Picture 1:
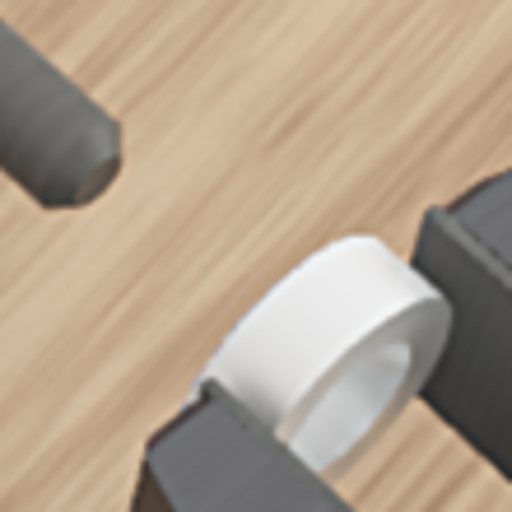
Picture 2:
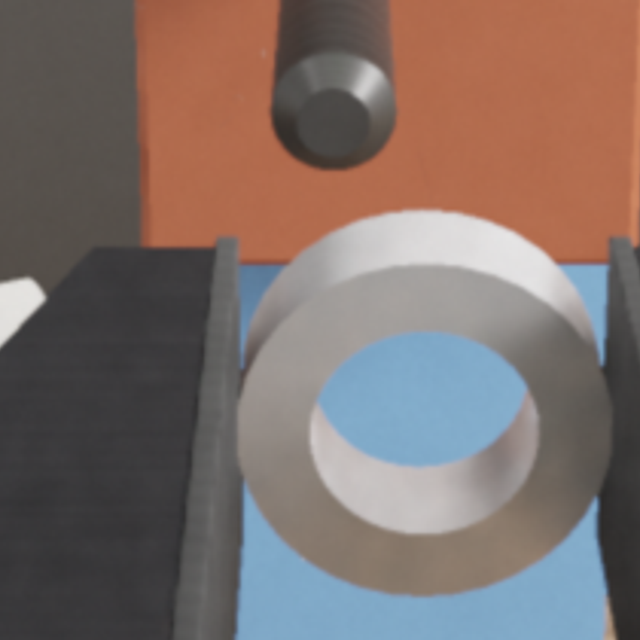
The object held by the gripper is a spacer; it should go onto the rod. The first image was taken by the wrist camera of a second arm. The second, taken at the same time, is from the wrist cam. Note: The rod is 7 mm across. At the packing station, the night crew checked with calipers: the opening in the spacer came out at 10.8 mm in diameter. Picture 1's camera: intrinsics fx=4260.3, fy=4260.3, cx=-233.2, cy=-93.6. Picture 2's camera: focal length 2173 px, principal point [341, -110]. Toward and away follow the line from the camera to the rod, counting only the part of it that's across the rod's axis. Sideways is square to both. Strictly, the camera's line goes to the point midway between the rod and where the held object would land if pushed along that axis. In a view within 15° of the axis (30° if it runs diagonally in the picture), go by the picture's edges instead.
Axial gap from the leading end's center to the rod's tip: 12 mm
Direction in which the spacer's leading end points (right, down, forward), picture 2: [0.00, -0.29, 0.96]
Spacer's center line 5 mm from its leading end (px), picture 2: [424, 424]
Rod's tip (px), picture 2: [333, 123]
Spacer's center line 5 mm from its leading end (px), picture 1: [336, 403]
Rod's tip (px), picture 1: [99, 181]
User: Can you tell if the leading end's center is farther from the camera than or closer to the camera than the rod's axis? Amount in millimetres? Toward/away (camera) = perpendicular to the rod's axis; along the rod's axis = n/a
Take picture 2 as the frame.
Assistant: Farther, 9 mm
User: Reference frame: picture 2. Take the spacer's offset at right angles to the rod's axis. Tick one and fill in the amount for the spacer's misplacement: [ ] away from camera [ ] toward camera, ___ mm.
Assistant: Away from camera, 9 mm
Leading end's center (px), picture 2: [420, 372]
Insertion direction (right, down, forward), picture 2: [0.00, -0.29, 0.96]
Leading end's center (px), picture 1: [276, 349]
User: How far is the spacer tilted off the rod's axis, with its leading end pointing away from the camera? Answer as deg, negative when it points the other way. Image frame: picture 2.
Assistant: 0
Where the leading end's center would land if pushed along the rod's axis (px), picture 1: [136, 223]
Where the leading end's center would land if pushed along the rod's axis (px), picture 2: [412, 263]
